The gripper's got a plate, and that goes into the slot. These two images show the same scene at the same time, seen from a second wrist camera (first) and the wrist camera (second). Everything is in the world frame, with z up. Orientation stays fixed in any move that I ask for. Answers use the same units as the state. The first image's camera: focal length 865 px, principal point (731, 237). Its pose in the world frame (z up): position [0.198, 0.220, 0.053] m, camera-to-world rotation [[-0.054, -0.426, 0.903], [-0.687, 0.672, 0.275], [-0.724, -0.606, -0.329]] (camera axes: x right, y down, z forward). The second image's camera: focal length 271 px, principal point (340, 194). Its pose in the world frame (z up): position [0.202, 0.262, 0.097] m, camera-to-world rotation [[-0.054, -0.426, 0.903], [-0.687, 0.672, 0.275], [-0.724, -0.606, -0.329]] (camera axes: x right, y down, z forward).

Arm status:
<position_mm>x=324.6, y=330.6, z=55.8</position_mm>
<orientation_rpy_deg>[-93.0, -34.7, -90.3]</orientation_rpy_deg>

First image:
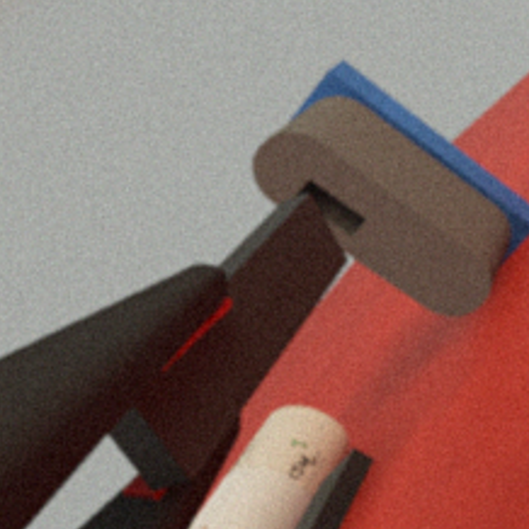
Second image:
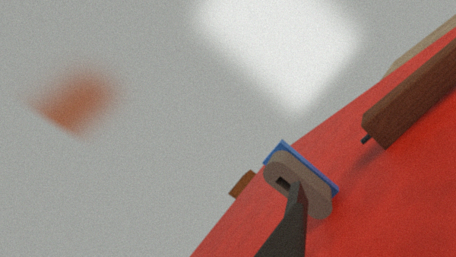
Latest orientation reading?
[-93.0, -34.7, -90.3]
